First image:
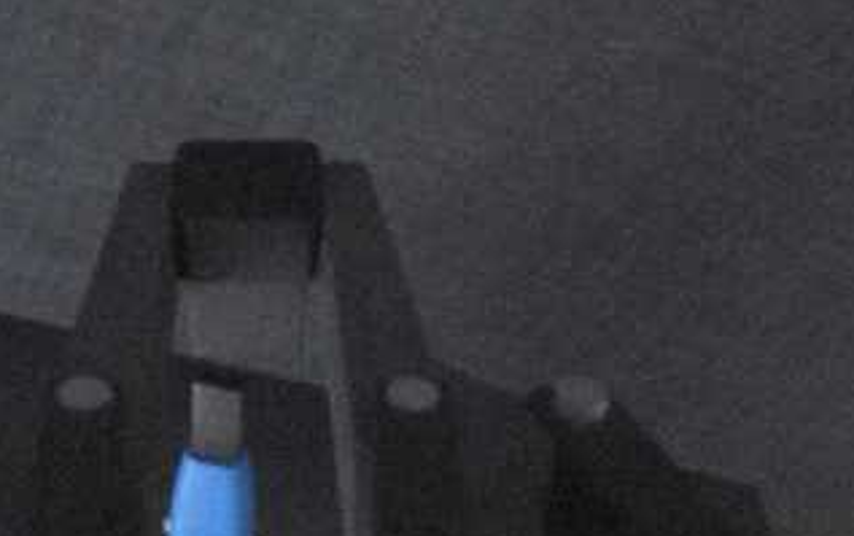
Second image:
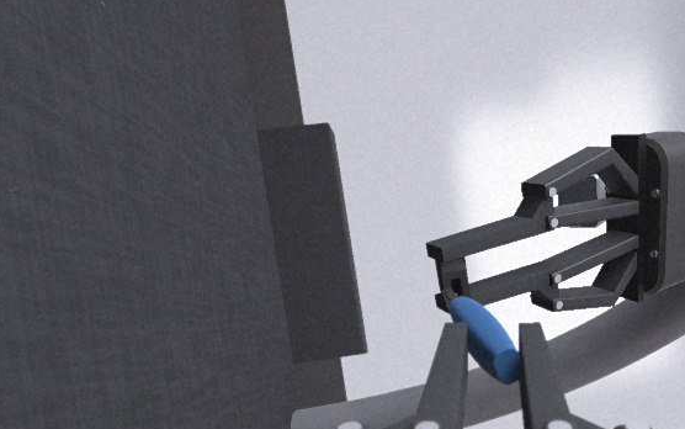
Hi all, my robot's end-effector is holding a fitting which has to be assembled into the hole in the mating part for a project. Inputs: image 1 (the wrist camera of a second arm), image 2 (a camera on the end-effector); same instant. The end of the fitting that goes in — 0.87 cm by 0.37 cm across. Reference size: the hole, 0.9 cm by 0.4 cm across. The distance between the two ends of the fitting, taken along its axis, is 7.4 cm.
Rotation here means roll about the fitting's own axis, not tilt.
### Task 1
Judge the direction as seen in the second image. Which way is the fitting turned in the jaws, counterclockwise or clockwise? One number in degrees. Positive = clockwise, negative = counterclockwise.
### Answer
-19
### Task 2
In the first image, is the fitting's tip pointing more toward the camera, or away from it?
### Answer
Toward
